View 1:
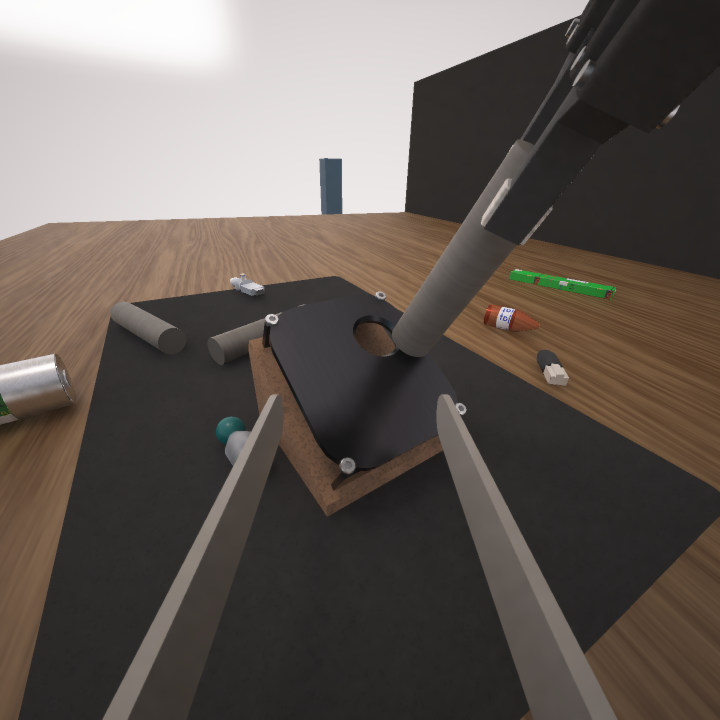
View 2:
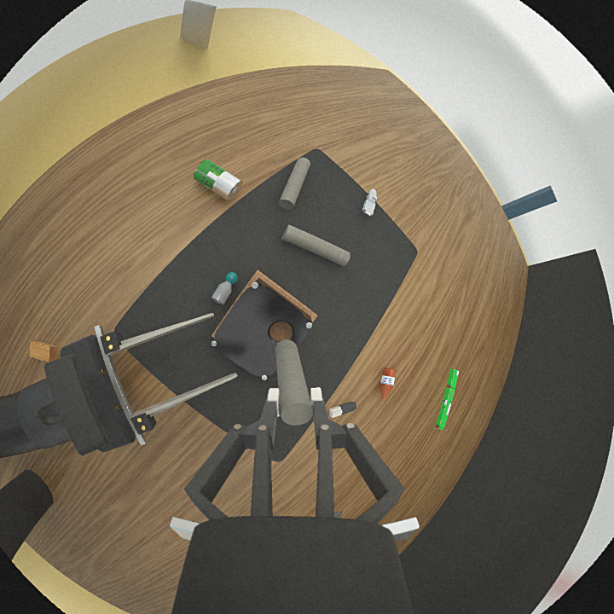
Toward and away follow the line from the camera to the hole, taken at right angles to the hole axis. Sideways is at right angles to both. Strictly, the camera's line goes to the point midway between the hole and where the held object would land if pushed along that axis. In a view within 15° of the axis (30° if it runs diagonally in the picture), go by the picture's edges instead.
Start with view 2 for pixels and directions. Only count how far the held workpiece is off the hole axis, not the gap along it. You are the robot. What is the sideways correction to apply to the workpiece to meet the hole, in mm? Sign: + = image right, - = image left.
-6.2 mm
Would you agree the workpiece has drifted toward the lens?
No
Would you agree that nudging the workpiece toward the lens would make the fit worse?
No
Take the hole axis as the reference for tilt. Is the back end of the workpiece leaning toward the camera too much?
No
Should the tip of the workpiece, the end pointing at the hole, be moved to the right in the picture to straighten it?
Yes
